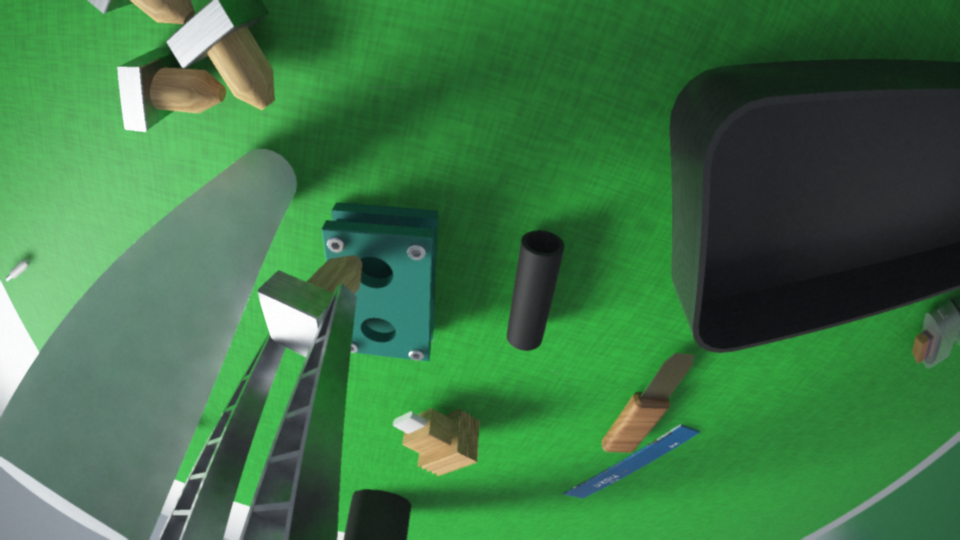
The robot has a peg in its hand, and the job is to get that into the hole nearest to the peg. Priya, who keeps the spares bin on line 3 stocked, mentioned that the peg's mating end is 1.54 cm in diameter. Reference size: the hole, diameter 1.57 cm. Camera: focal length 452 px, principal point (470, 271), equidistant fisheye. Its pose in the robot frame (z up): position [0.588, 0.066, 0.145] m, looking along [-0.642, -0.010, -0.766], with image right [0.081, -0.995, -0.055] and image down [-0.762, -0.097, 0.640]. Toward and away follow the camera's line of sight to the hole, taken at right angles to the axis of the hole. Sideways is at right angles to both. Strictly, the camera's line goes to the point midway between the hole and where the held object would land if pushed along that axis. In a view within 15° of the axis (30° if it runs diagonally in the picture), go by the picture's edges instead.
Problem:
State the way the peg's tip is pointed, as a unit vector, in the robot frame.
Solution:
[0.01, -0.32, -0.95]
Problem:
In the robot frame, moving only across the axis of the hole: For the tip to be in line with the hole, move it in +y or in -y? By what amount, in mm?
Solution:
-y, 6 mm
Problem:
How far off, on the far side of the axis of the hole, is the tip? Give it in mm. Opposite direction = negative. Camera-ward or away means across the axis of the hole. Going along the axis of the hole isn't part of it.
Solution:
-4
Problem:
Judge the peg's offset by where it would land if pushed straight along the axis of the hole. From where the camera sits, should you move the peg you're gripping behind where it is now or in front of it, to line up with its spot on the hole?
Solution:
Behind
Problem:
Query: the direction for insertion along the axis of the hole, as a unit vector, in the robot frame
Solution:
[0.00, 0.00, -1.00]
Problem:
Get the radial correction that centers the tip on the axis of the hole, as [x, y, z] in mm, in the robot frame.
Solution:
[-6.7, -5.7, 0.0]
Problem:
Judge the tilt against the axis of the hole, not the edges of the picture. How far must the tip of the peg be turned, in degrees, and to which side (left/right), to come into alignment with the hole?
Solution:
17 degrees, left
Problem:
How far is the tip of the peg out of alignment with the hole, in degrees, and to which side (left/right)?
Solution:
17 degrees, right
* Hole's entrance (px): (373, 272)
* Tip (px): (355, 261)
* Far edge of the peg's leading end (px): (354, 265)
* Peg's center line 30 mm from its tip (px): (307, 313)
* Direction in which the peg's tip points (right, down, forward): [0.37, -0.58, 0.72]
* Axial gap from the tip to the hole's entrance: 2 mm
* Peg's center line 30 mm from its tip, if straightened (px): (333, 319)
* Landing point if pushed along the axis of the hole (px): (357, 257)
